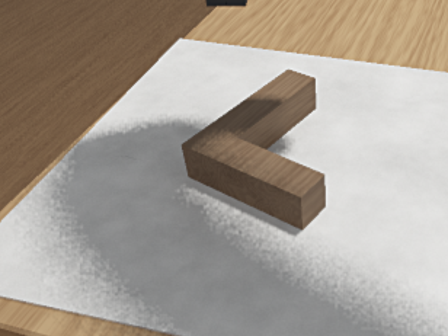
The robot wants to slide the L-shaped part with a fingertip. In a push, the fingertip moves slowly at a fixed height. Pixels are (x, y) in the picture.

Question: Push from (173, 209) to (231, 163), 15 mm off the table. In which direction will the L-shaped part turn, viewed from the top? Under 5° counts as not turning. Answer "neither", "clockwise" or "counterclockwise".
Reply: neither
